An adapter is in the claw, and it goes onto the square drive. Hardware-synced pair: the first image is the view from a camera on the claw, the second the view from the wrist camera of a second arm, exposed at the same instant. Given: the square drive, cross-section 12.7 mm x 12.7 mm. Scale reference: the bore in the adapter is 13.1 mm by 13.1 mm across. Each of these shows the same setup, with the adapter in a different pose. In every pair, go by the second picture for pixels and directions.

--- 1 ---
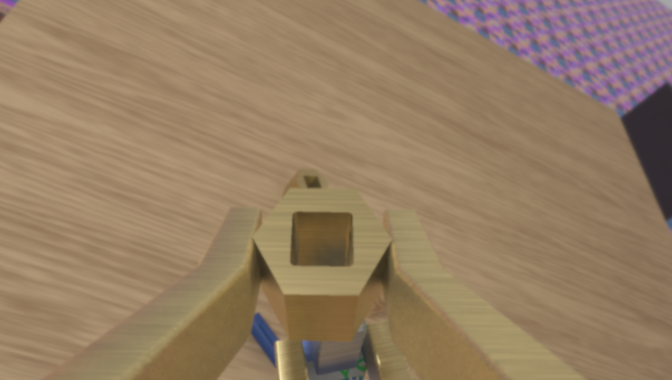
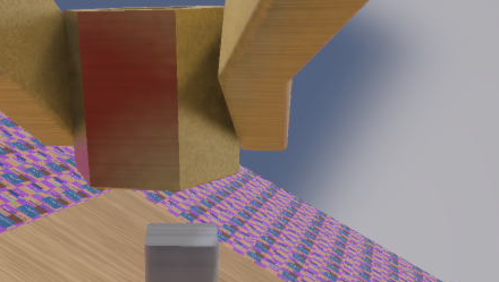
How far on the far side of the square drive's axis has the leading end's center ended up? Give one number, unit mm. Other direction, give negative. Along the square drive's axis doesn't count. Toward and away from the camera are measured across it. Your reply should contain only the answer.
1.9
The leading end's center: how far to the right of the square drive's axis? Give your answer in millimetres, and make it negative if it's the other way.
-4.6
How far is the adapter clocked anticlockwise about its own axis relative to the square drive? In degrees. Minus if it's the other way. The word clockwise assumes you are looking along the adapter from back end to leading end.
-12.7
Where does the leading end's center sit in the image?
[155, 171]

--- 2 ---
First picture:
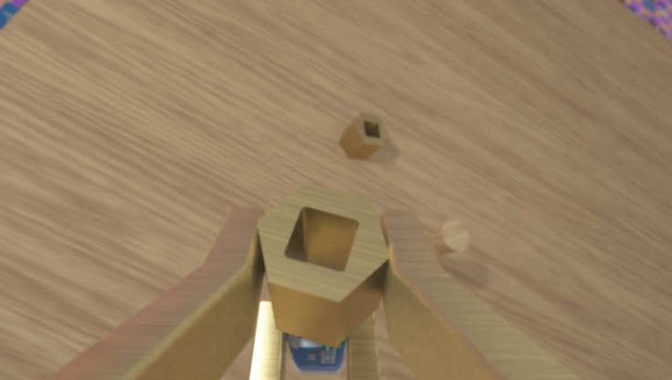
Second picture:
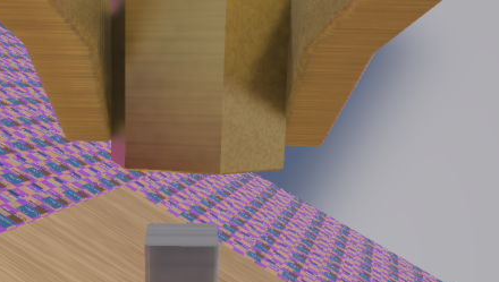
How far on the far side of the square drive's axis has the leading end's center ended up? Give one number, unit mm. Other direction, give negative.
-3.9
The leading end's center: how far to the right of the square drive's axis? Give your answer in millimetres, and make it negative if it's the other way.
2.0
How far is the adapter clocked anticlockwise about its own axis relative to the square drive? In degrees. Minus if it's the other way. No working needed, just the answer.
-16.2
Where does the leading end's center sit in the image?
[194, 165]
